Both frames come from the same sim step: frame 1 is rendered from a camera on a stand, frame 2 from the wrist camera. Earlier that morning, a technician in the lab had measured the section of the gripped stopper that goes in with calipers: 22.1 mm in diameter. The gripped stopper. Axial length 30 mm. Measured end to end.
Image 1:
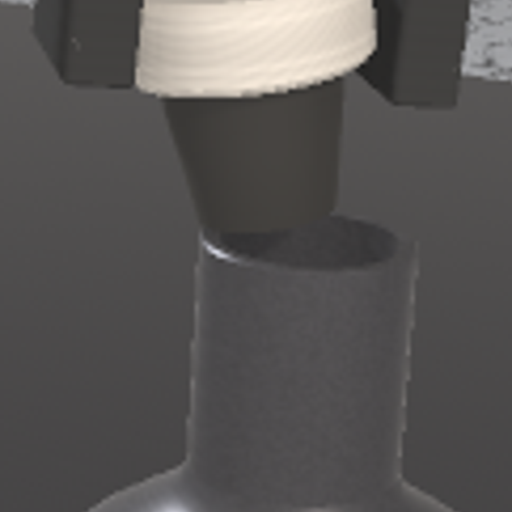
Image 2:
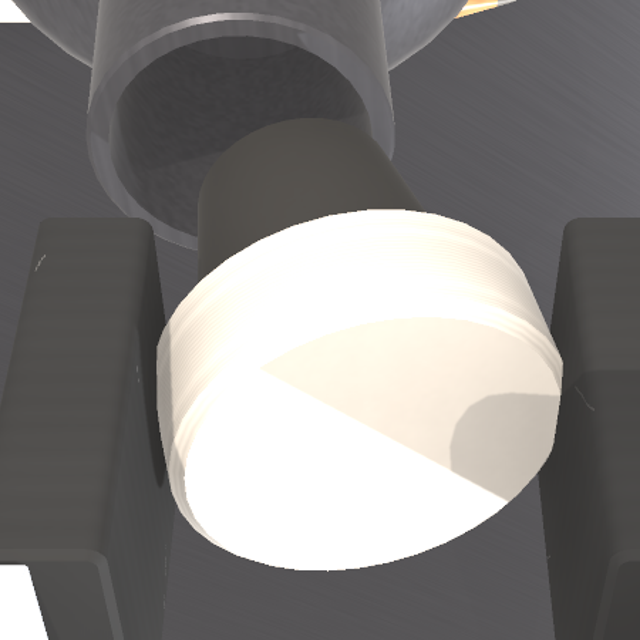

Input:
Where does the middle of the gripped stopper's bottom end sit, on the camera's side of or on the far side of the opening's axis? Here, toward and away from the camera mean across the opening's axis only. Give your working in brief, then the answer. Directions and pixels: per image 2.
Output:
Image 2: leading end at (296, 198), opening at (241, 146)
Image 1: leading end at (266, 209), opening at (308, 238)
Let g be the gap along the axis, d the offset away from image 2's camera, and s the offset to the right in image 2
s ≈ 4.6 mm
In image 2 it looks 4.5 mm out along the axis: 0.63 g + 0.78 d - 0.02 s = 4.5
In image 1 it looks 3.3 mm out along the axis: 0.96 g + 0.28 d - 0.07 s = 3.3
Solving: g = 2.7 mm, d = 3.7 mm
Answer: Far side

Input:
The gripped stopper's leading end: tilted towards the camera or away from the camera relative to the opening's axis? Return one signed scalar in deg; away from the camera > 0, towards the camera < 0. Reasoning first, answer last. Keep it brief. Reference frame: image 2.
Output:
If it were straight, the gripped stopper would be seen about 41° from end-on
It's seen about 42° from end-on
Its rear end leans 42 - 41 = 1° away from the camera, so its leading end points towards the camera
Answer: -1

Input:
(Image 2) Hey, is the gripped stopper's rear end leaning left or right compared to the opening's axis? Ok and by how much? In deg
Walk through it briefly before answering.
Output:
Leading end at (296, 198)
20 mm back along its center line: (347, 362)
If it were straight, that would be at (303, 365)
The difference has a component of 44.1 px right
At about 12.7 px/mm, that's 44.1 / 12.7 = 3.5 mm
Its rear end leans asin(3.5 / 20) = 10° that way, so its leading end points left
Answer: Right, 10°
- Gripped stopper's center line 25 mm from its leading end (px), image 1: (243, 11)
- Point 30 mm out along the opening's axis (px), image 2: (243, 406)
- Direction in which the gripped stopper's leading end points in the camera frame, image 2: [-0.23, -0.72, 0.65]
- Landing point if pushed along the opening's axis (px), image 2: (295, 178)
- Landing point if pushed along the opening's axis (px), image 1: (265, 229)
